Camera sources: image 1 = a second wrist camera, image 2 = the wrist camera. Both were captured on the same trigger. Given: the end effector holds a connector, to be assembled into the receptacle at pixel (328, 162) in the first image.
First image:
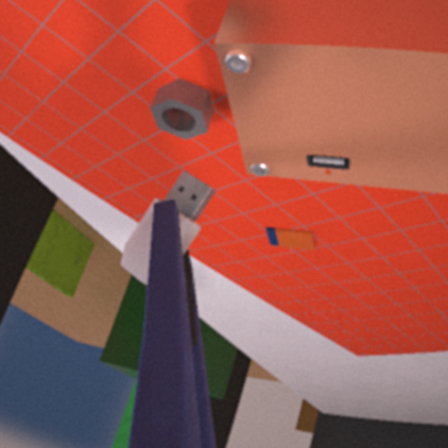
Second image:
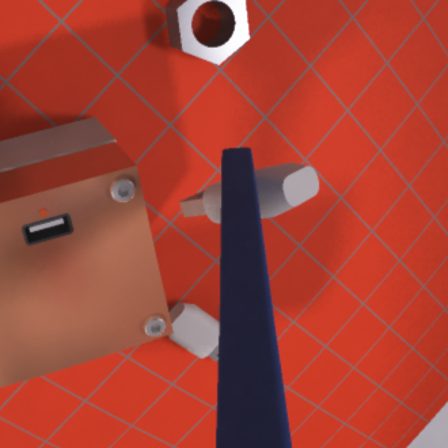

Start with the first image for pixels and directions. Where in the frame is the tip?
[199, 180]
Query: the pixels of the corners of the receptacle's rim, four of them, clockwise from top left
[308, 155], [347, 159], [347, 168], [309, 164]
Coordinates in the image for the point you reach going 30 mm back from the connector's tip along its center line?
[148, 257]
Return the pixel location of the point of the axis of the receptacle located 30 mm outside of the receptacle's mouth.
[315, 248]
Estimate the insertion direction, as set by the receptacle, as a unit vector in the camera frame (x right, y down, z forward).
[0.31, -0.81, 0.51]
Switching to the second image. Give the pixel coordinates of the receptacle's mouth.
[47, 229]
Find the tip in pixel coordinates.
[197, 202]
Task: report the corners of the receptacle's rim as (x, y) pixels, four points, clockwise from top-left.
[24, 227], [67, 215], [71, 231], [28, 243]
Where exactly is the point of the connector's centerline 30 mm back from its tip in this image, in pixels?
[279, 189]
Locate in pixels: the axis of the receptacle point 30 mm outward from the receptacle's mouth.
[66, 280]
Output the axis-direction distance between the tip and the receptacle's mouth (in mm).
11.4 mm
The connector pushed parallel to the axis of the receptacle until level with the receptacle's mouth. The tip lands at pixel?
[182, 188]
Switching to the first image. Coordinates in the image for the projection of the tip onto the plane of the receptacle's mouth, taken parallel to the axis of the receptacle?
[208, 152]
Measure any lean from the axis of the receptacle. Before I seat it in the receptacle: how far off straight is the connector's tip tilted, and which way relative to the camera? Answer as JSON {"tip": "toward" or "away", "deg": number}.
{"tip": "toward", "deg": 25}
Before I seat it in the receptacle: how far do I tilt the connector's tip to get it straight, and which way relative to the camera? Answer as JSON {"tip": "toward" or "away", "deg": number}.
{"tip": "away", "deg": 25}
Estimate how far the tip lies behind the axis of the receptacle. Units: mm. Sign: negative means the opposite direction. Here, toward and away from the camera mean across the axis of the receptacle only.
+9.9
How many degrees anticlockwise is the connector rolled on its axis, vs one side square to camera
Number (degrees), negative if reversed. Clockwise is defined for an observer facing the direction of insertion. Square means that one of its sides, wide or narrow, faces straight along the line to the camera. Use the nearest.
+26
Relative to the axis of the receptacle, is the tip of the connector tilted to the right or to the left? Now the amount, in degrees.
Right, 19°
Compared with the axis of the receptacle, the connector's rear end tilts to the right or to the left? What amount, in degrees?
Left, 19°
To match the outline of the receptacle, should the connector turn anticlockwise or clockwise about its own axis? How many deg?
Anticlockwise, 1°
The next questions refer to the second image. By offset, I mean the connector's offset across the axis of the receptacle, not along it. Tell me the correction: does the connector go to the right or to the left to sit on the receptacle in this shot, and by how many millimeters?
To the left, 39.2 millimeters
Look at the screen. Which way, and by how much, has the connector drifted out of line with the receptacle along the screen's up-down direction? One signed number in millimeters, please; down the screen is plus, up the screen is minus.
-6.7 mm
